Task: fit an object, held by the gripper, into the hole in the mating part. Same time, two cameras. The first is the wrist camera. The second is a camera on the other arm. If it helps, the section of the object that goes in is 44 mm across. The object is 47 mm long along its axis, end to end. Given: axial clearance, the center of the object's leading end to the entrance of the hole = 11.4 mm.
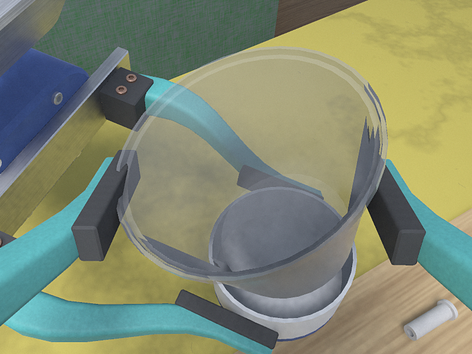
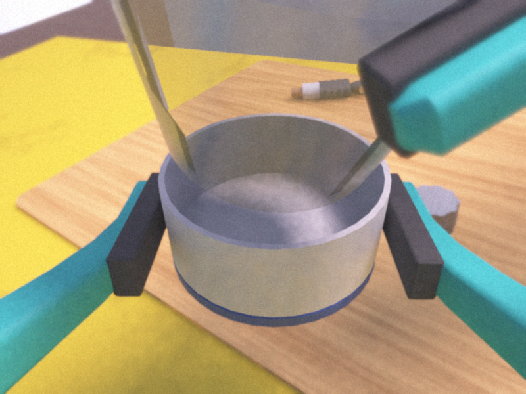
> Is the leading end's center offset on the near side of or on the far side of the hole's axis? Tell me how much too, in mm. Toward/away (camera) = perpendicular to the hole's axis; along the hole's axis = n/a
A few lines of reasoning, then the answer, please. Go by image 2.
Image 2: leading end at (272, 123), hole at (273, 167)
Image 1: leading end at (283, 230), hole at (281, 247)
Let g be the gap along the axis, d the offset away from image 2's camera, and s the offset to the right in image 2
s ≈ -0.4 mm
In image 2 it looks 9.1 mm out along the axis: 0.82 g + 0.57 d = 9.1
In image 1 it looks -0.5 mm across the axis (right is positive): 0.99 d - 0.16 s = -0.5
Solving: g = 11.5 mm, d = -0.6 mm
Answer: Near side, 0.6 mm
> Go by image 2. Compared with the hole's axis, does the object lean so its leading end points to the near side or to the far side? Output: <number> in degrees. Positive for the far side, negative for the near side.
16
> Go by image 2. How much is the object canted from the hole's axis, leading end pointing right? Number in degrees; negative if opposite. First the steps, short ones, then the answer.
Leading end at (272, 123)
20 mm back along its center line: (288, 39)
If it were straight, that would be at (272, 23)
The difference has a component of 16.1 px right
At about 5.79 px/mm, that's 16.1 / 5.79 = 2.8 mm
Its tail end leans asin(2.8 / 20) = 8° that way, so its leading end points left
Answer: -8
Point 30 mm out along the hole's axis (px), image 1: (289, 201)
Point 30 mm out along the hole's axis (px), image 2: (274, 30)
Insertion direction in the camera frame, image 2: [0.01, 0.78, 0.62]
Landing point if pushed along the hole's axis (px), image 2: (272, 168)
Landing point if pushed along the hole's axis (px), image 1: (280, 245)
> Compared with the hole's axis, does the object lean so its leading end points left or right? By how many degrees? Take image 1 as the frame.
Right, 17 deg
